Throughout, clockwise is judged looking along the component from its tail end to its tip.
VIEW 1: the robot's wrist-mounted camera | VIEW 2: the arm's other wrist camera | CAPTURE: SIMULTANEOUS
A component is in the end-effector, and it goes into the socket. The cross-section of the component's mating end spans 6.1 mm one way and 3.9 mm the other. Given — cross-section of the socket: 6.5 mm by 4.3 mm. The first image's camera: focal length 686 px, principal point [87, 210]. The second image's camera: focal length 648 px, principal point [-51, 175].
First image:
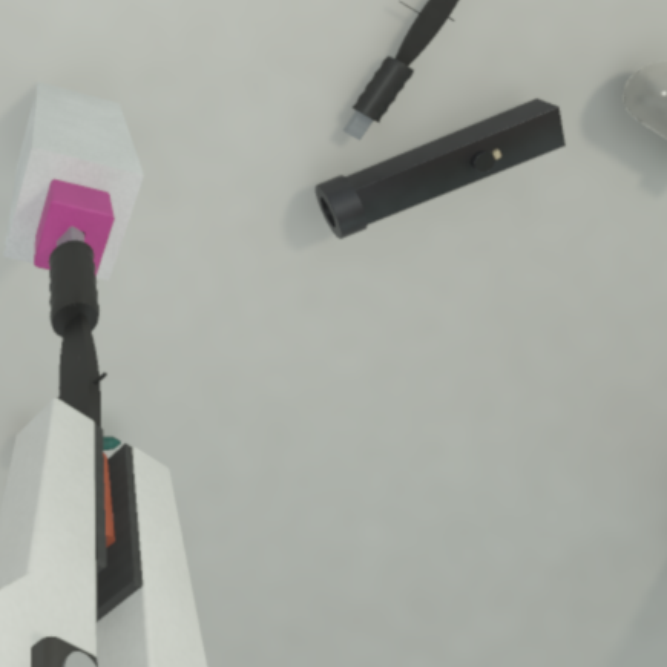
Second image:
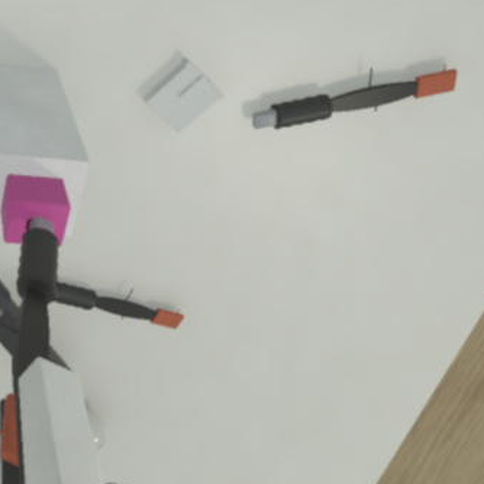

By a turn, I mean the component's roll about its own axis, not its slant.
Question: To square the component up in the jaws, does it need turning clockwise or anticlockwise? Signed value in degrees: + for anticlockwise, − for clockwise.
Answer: 1
